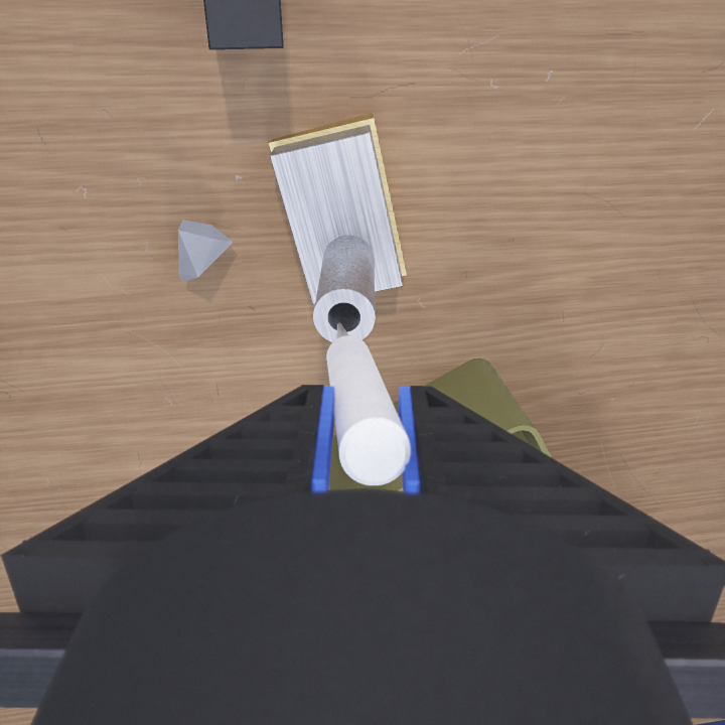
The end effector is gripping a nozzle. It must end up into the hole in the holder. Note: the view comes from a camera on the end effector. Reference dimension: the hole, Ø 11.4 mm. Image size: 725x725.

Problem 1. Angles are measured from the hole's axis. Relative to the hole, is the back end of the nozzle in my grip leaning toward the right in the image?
Yes
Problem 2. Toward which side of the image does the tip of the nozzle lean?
Left
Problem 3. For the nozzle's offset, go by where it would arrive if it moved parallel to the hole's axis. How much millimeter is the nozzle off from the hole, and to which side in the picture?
1.4 mm to the left
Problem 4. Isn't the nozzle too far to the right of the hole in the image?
No
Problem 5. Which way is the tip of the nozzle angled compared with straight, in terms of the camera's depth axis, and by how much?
Away from the camera, 17°
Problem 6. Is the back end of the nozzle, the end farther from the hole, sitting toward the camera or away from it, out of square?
Toward the camera
